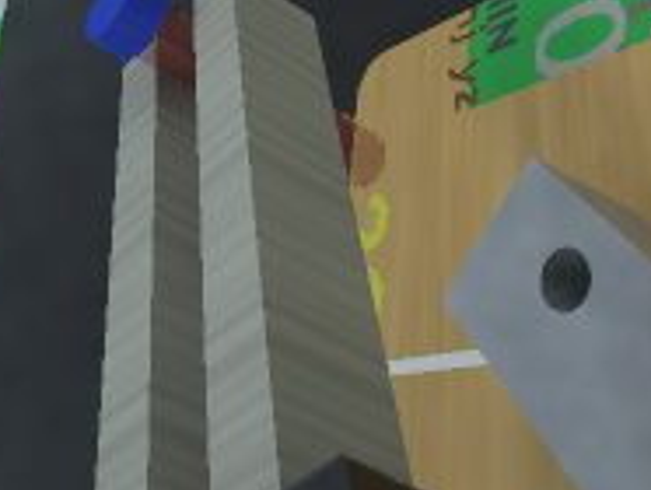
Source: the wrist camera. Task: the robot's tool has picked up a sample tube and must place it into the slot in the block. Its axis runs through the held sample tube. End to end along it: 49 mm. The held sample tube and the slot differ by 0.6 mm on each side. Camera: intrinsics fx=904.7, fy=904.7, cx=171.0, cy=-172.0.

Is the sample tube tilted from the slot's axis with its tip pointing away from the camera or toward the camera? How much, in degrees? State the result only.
Away, 4°
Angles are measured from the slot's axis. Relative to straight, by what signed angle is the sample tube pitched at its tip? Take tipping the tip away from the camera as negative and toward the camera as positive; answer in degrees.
-4°
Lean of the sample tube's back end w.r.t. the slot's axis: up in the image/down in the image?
Up
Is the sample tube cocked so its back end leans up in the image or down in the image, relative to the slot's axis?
Up
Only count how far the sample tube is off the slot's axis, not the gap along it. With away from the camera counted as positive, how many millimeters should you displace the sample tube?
-6.9 mm
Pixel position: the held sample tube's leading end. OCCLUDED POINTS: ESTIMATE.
(367, 162)
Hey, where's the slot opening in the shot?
(565, 279)
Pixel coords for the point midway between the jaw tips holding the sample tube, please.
(216, 39)
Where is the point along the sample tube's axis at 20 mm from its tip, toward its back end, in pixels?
(269, 102)
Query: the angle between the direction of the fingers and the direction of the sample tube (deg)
90°
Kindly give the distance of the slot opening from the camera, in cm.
16.8 cm
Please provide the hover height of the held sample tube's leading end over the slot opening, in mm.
35.4 mm
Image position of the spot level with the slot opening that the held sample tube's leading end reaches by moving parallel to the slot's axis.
(538, 249)
